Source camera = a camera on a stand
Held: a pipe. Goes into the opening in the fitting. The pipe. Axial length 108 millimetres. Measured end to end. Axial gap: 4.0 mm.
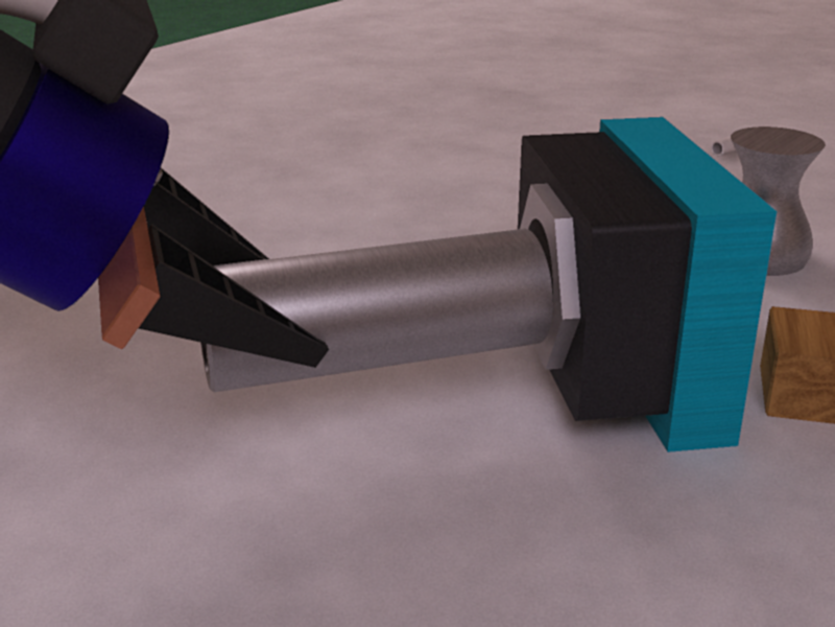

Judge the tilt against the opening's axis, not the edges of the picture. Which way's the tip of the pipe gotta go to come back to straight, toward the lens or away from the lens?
Toward
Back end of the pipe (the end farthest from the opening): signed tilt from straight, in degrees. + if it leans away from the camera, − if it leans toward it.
-7.4°
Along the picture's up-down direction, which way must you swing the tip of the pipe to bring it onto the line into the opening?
Downward
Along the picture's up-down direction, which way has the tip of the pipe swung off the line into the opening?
Upward
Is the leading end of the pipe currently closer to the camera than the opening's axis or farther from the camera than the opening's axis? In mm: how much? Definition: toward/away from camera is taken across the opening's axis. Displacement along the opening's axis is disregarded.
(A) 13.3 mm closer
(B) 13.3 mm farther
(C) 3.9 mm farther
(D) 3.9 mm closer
D
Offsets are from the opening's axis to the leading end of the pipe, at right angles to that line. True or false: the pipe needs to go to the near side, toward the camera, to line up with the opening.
False
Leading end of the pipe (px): (529, 286)
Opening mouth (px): (538, 276)
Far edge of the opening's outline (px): (524, 277)
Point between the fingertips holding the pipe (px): (306, 323)
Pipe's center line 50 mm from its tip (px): (384, 305)
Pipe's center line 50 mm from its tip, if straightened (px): (380, 295)
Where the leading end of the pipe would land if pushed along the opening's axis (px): (541, 285)
